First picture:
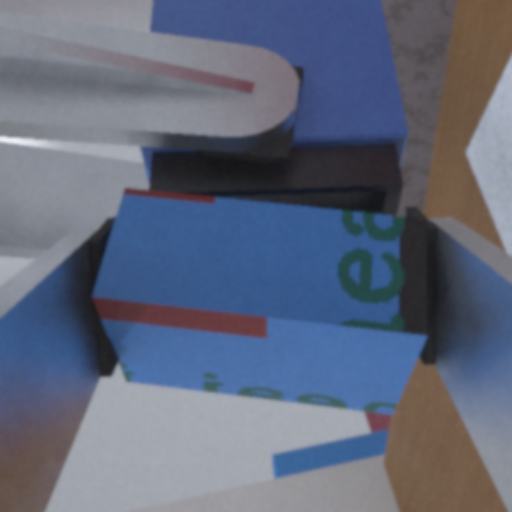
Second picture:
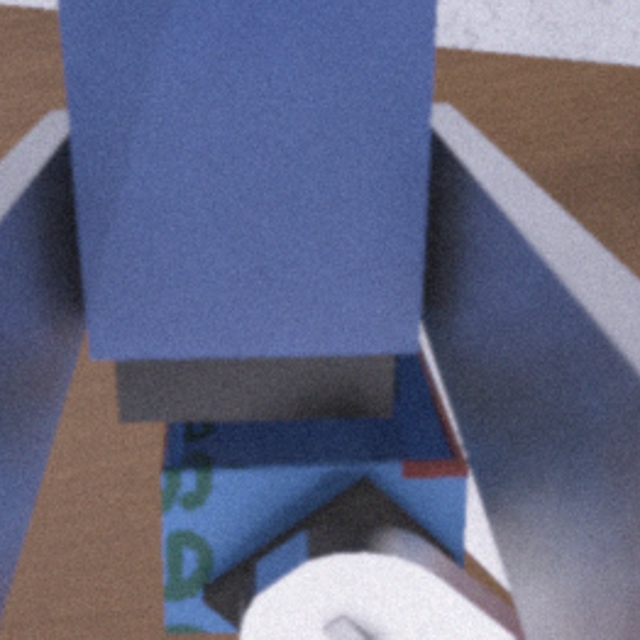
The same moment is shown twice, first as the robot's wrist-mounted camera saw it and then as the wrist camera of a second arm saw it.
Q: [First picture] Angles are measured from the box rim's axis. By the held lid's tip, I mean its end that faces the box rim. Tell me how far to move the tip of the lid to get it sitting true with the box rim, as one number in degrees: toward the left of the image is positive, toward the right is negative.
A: 9°

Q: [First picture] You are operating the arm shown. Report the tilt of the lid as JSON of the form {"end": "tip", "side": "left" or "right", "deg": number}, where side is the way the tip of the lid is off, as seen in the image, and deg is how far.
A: {"end": "tip", "side": "right", "deg": 9}

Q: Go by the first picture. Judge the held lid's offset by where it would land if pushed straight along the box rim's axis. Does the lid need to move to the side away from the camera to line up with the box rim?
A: Yes

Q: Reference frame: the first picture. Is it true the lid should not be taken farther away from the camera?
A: No

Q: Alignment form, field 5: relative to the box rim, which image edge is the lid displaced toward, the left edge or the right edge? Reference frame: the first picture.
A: Left edge
